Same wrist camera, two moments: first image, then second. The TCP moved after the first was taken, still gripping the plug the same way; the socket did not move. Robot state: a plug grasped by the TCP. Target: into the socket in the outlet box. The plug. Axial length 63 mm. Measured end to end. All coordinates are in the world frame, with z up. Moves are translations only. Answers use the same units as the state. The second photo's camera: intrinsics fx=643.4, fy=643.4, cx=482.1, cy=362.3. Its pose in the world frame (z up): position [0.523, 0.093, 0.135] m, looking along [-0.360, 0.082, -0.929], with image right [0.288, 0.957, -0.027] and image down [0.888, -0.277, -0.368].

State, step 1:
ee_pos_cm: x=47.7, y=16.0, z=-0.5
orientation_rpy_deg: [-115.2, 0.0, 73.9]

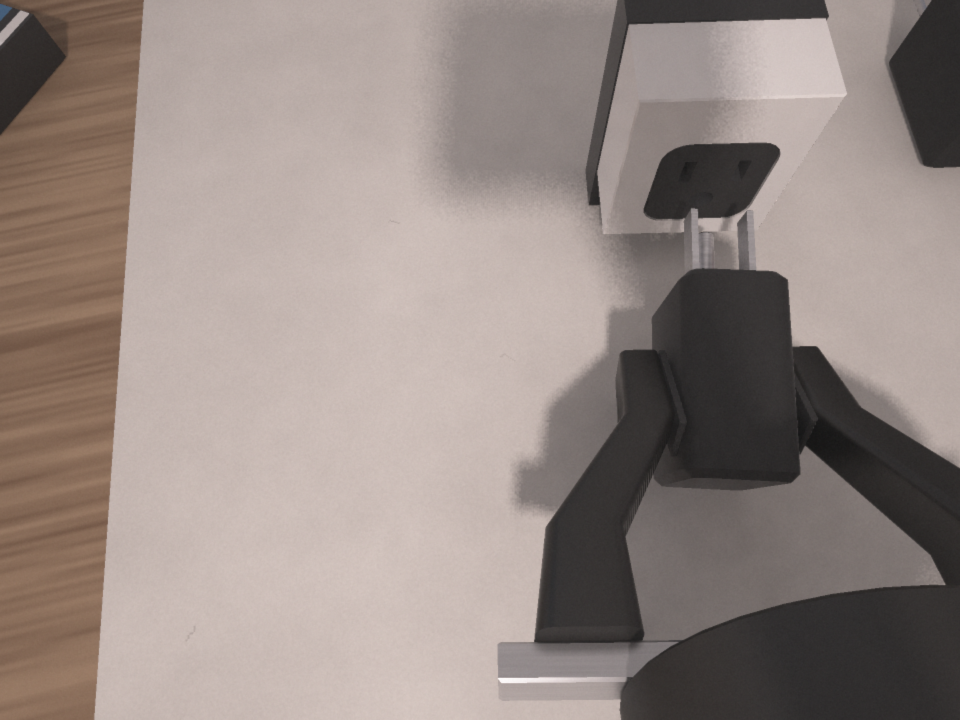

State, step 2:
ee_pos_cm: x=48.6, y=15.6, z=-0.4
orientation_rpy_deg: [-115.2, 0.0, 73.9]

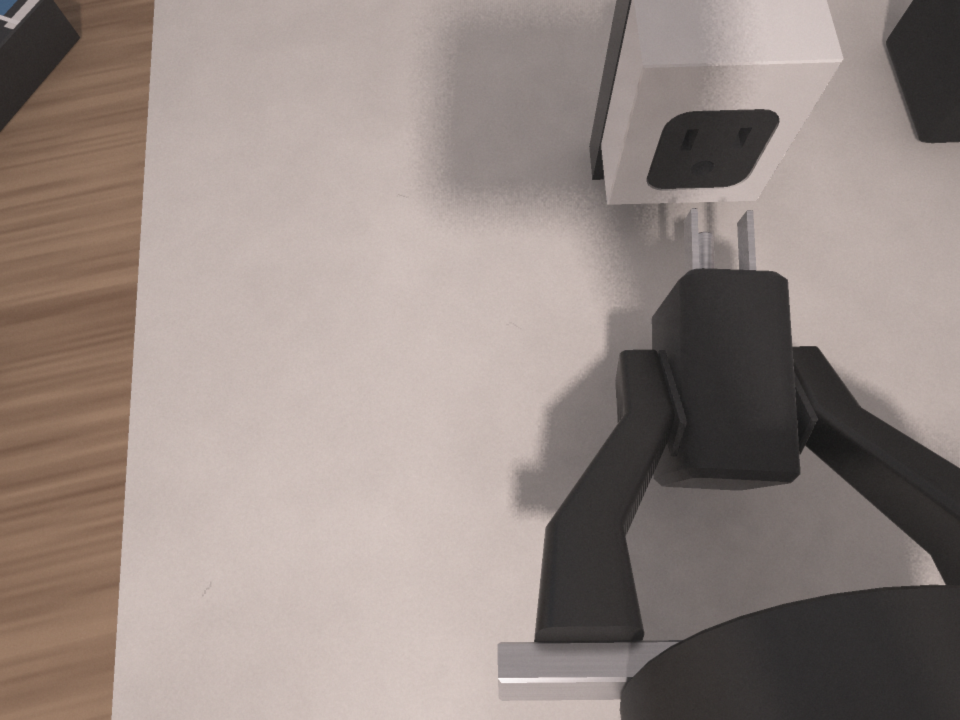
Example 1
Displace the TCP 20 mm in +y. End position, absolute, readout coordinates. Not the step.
x=48.6, y=17.6, z=-0.4
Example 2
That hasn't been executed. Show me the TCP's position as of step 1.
x=47.7, y=16.0, z=-0.5
